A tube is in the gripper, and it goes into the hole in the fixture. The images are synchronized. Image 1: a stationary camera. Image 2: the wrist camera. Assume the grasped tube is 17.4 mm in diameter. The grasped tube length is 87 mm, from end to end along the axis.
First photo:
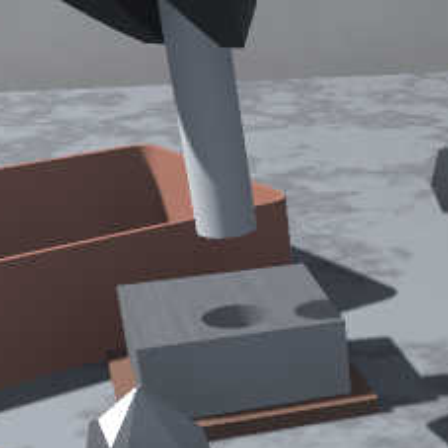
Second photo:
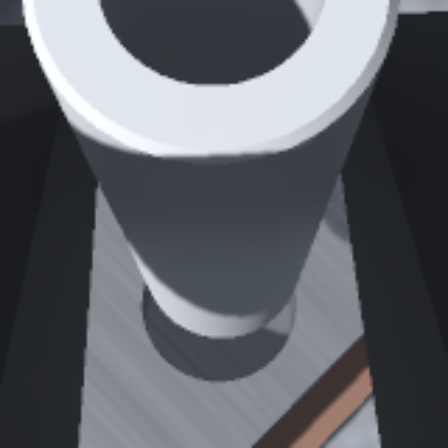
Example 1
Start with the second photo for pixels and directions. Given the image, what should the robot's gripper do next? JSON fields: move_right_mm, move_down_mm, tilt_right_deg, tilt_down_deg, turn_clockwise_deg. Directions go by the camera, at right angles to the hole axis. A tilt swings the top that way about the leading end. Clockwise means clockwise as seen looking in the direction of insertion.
{"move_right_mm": -0.2, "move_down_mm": 0.9, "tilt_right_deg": 1, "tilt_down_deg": -2, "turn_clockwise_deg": 0}
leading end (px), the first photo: [227, 228]
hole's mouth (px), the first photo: [235, 316]
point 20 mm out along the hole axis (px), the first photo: [227, 253]
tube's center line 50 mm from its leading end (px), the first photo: [199, 53]
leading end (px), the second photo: [222, 258]
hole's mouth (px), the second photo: [219, 303]
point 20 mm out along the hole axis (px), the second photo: [220, 277]
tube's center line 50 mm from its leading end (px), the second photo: [219, 157]
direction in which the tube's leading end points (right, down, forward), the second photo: [-0.05, 0.25, 0.97]
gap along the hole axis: 27 mm
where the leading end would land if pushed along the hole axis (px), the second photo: [221, 296]
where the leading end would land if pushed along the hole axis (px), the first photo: [237, 315]
